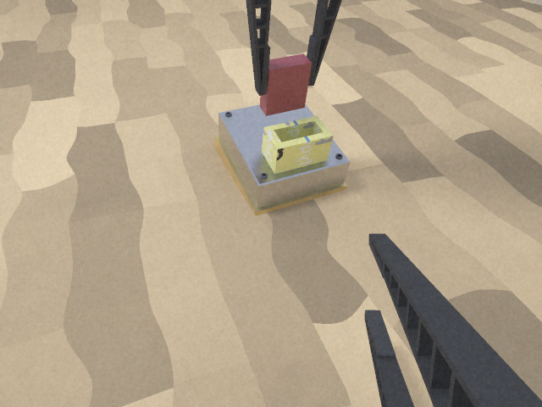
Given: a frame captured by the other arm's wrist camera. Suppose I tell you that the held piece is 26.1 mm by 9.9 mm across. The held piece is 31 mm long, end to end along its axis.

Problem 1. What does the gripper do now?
Shift the held piece 12 mm right and 18 mm to the near side. Then guide it straight in.
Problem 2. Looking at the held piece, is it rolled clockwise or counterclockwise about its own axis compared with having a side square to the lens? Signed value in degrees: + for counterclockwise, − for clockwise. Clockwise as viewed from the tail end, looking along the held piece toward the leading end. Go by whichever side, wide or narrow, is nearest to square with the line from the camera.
+28
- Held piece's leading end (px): (282, 107)
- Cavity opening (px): (298, 131)
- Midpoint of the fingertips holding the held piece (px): (285, 87)
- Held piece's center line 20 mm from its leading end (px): (285, 78)
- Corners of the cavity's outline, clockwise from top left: (273, 130), (314, 120), (323, 132), (281, 142)
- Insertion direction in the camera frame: [-0.08, 0.65, 0.76]
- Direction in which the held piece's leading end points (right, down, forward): [-0.07, 0.65, 0.76]
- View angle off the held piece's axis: 54°
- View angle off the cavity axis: 51°
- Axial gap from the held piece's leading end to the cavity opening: 2 mm
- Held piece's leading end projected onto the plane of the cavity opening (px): (281, 110)
